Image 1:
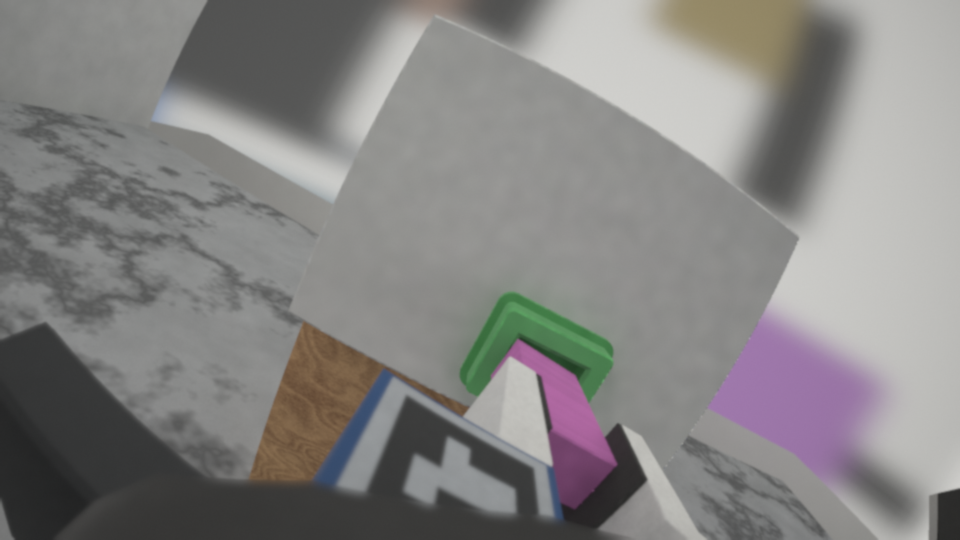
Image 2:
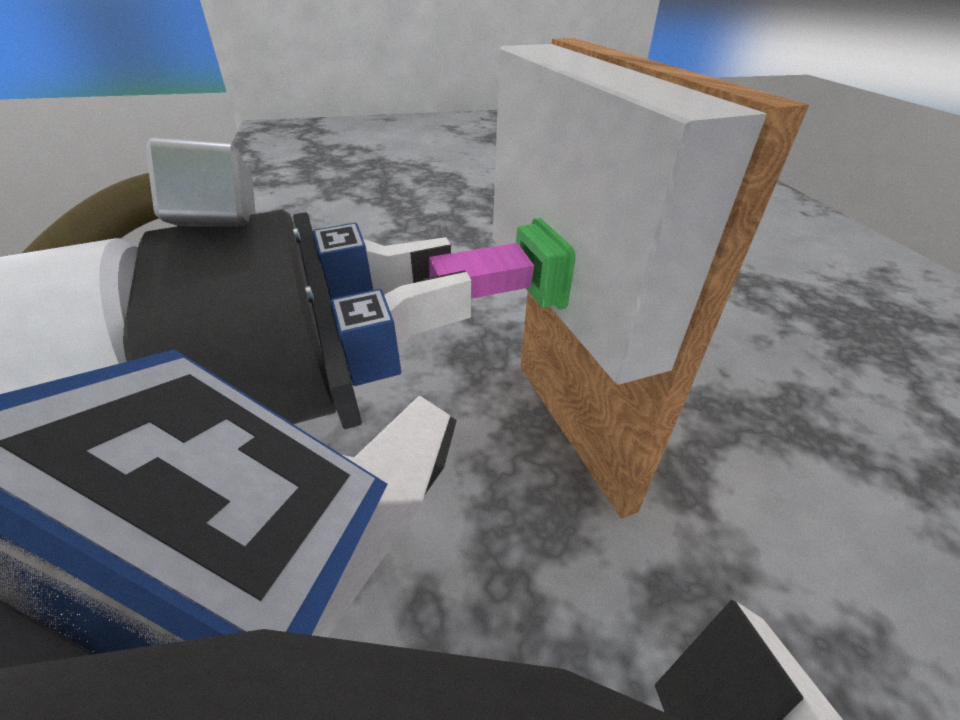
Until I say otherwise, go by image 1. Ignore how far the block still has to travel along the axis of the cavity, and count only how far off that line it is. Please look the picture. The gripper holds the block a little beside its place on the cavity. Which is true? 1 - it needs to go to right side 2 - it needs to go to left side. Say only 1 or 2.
1
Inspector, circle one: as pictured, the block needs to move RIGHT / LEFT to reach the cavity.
Right
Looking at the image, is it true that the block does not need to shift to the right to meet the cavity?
No
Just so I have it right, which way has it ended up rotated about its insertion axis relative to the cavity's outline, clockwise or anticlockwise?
Clockwise
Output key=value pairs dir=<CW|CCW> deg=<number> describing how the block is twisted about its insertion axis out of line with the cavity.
dir=CW deg=6.2
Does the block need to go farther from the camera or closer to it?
Farther from the camera, by 1 mm.
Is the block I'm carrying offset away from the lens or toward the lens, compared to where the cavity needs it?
It's offset toward the lens.
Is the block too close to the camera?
Yes.
